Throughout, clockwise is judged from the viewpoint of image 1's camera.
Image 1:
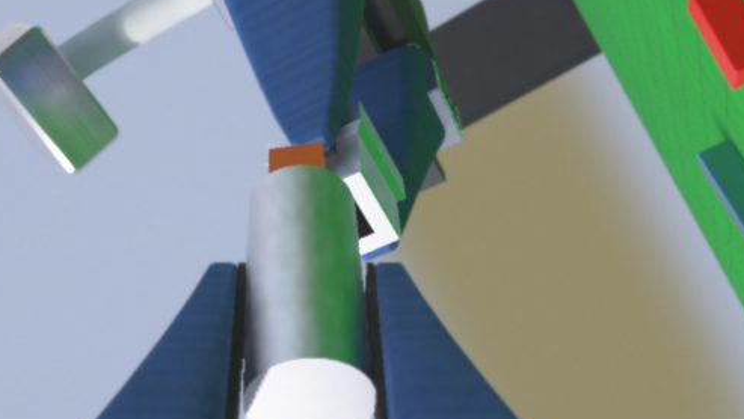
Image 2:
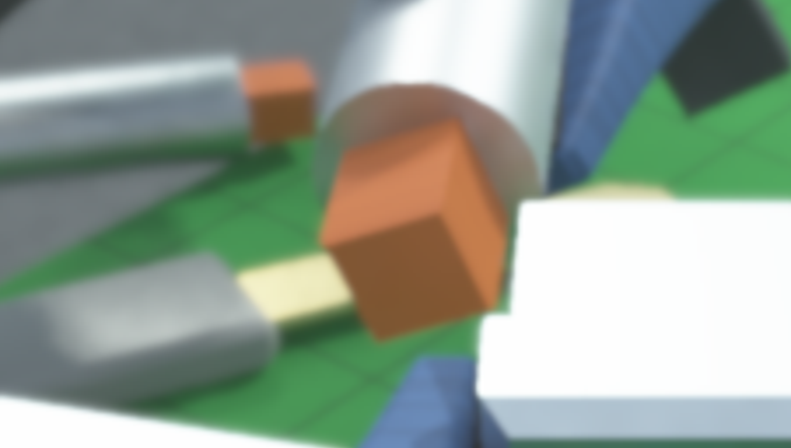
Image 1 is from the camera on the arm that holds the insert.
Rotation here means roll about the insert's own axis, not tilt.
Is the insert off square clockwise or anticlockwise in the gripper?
Anticlockwise
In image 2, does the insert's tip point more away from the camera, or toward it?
Toward
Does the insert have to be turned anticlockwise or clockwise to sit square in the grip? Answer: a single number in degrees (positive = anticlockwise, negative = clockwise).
-8
